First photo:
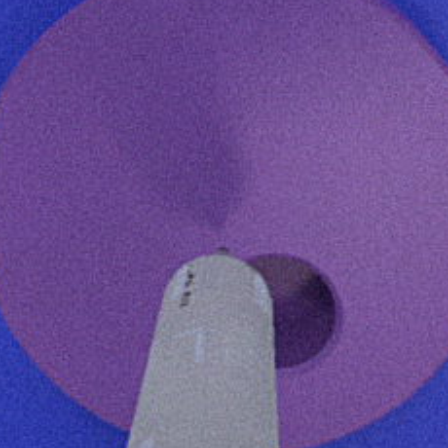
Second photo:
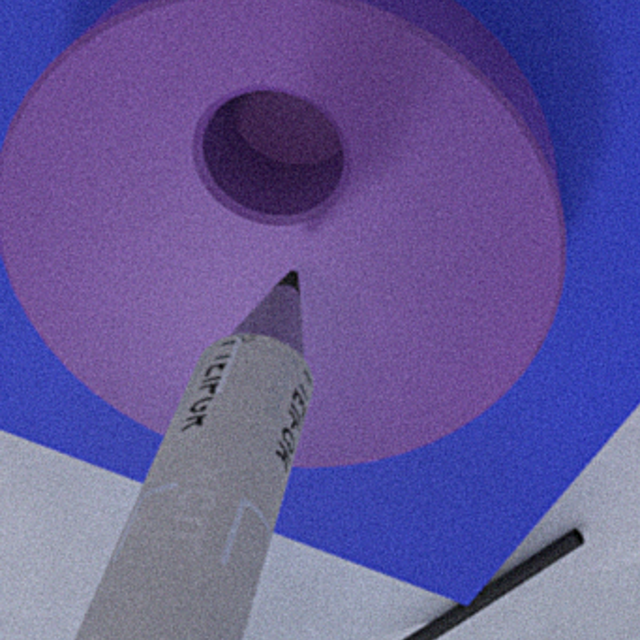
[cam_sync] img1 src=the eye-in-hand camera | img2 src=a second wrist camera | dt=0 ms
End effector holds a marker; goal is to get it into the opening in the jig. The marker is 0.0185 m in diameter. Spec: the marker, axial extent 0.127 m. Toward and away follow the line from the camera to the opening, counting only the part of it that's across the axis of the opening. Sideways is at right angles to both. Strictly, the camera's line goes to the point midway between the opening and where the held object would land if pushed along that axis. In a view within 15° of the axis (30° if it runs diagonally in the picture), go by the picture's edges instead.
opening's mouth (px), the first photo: (275, 316)
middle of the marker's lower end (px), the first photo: (222, 251)
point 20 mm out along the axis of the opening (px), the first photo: (274, 362)
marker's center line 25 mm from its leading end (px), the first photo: (218, 296)
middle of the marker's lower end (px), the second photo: (293, 273)
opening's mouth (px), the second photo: (272, 158)
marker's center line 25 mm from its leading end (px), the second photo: (262, 358)
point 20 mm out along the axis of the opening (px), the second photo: (250, 210)
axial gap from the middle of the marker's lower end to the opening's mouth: 7.7 mm
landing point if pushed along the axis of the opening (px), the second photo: (299, 252)
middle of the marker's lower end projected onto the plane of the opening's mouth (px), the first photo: (224, 237)
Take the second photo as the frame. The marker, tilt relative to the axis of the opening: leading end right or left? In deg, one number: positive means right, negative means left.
1
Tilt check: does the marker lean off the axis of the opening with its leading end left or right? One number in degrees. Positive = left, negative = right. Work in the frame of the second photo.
-1
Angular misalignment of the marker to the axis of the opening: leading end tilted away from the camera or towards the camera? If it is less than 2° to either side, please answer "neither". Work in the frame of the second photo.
towards
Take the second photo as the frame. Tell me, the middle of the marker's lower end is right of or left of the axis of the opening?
right
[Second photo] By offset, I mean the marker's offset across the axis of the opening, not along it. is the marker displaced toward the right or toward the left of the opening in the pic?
toward the right
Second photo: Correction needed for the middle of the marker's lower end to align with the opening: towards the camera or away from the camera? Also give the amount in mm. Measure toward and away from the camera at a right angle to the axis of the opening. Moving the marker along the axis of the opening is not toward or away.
17.3 mm towards
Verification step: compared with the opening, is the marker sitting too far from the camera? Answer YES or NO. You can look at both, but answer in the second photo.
YES
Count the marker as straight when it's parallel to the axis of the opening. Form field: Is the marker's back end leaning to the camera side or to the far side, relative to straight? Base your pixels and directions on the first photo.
The back end leans 4° to the camera side.
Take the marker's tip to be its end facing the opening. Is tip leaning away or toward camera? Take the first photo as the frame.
away
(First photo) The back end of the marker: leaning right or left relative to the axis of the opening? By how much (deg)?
1° right
